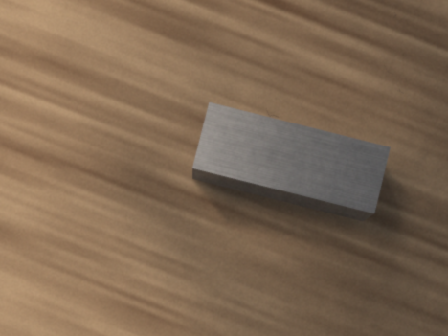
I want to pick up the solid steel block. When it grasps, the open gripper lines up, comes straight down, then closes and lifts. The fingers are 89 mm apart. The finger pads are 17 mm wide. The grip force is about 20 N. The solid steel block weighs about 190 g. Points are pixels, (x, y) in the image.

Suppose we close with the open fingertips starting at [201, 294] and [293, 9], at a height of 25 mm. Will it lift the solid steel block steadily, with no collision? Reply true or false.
false
